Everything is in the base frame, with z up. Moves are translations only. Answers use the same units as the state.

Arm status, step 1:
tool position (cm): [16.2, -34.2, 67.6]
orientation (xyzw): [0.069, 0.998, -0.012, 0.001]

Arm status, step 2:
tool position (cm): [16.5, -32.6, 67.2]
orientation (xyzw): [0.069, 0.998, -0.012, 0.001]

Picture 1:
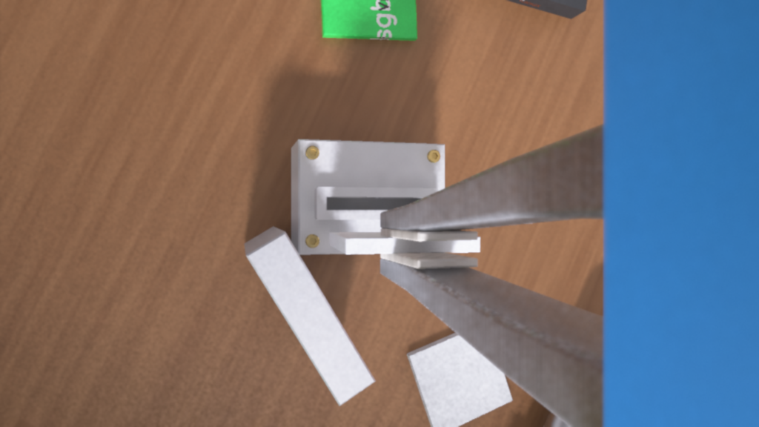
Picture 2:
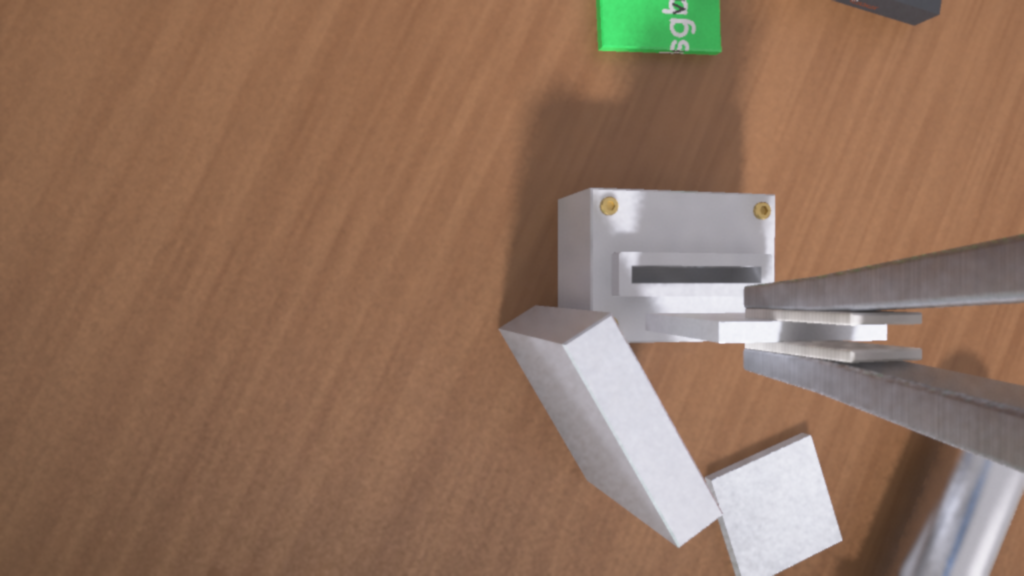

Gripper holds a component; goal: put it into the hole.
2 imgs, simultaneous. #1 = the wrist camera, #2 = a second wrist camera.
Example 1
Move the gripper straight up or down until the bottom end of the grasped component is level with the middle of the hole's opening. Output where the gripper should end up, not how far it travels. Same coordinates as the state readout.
[16.5, -32.6, 66.0]

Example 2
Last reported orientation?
[0.069, 0.998, -0.012, 0.001]
